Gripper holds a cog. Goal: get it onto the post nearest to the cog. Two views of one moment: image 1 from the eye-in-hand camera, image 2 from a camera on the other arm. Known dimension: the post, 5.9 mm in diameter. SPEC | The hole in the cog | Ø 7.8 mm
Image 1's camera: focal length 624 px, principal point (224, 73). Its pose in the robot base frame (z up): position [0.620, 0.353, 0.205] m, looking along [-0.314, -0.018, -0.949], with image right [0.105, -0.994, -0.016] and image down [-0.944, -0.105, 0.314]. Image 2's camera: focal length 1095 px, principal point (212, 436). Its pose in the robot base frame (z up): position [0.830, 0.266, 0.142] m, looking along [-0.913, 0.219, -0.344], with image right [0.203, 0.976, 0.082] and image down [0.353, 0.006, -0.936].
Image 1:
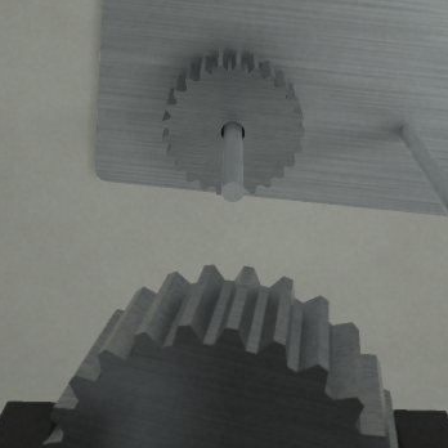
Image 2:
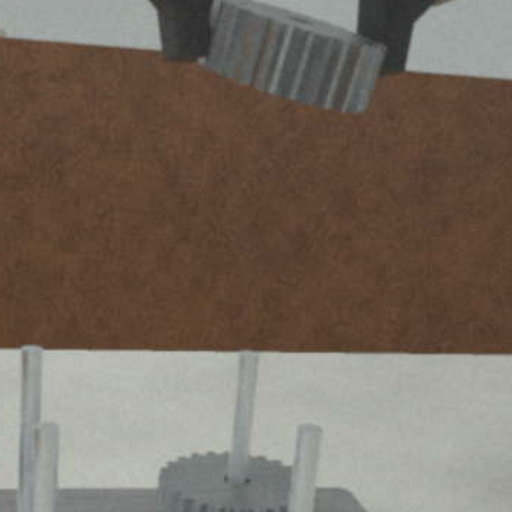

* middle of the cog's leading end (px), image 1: (234, 410)
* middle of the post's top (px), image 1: (232, 192)
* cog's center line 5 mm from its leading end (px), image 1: (229, 433)
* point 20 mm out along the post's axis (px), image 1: (232, 234)
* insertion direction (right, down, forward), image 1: [0.02, -0.31, 0.95]
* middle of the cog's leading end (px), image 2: (279, 83)
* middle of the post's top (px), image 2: (249, 353)
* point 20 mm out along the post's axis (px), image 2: (255, 284)
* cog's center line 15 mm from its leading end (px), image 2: (297, 24)
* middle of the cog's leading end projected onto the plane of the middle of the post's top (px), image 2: (252, 357)
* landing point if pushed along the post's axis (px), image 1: (234, 177)

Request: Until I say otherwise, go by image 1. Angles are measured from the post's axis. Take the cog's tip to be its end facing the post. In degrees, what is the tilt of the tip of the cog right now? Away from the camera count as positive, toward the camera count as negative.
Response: +9°

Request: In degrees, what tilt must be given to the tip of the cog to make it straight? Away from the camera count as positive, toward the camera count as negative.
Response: -9°

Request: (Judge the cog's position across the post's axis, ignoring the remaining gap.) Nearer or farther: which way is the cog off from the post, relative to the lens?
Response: Nearer

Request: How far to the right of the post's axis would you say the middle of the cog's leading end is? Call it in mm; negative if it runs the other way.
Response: 0.5
